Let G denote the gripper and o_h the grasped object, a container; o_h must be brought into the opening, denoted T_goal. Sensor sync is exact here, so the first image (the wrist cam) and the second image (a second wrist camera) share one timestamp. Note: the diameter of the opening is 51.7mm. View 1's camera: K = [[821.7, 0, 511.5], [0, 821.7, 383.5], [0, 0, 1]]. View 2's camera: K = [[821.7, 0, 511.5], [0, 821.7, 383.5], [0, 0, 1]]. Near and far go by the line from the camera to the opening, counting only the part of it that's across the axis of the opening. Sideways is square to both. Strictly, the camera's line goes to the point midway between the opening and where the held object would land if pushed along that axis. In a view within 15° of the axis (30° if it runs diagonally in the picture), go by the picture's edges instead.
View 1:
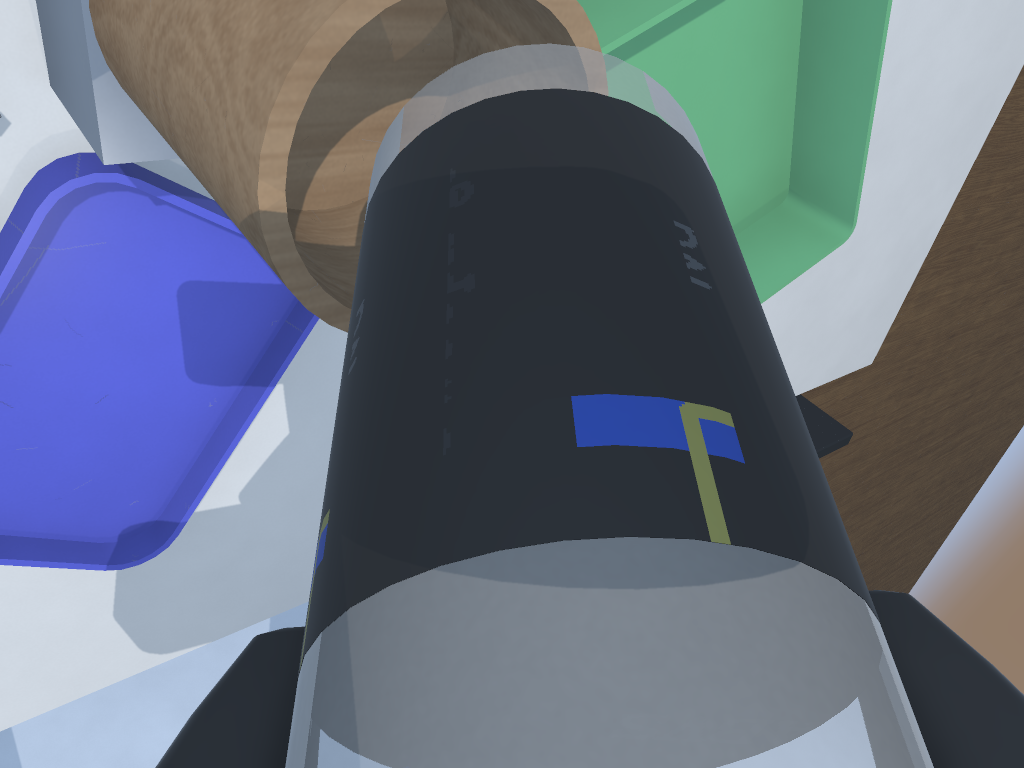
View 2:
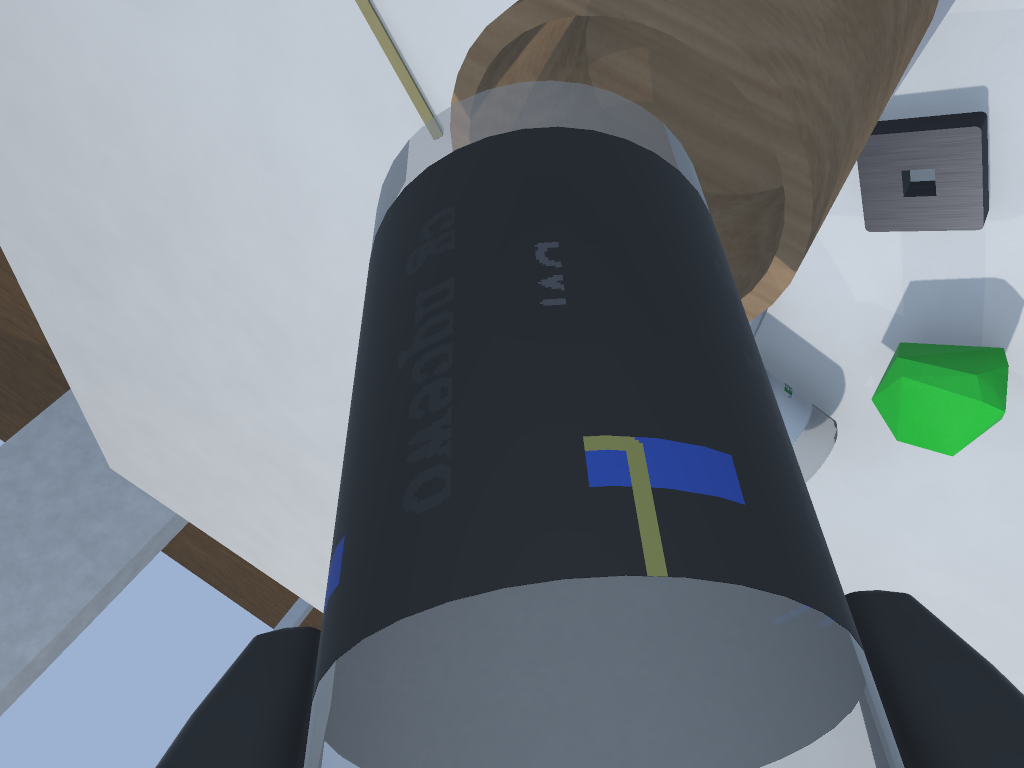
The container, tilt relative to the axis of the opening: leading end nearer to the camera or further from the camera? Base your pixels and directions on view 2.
Further
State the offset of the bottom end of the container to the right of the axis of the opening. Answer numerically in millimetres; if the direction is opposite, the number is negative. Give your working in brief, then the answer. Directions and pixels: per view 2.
Leading end at (538, 226), opening at (613, 189)
Gap along the axis ≈ 13.7 mm
Pushed straight in, it lands at (582, 177)
Its miss has a component of 31.5 px to the left
Scale that way ≈ 6.58 px/mm
Offset = 31.5 / 6.58 = 4.8 mm
=> -4.8
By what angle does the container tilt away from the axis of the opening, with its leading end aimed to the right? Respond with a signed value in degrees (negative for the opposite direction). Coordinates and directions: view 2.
-26
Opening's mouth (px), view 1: (452, 170)
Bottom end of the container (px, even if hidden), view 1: (537, 199)
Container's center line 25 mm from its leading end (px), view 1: (549, 319)
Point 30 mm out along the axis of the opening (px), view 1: (579, 267)
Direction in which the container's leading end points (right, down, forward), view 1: [-0.04, -0.72, 0.69]
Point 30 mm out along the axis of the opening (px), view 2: (513, 309)
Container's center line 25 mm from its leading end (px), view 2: (550, 347)
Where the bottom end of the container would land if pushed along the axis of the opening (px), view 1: (483, 160)
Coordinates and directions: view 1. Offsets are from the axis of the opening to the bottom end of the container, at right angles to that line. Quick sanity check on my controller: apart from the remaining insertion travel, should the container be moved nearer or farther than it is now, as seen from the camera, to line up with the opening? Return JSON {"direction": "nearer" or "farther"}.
{"direction": "nearer"}
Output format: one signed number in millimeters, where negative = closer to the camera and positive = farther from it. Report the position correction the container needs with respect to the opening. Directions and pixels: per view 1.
-3.8
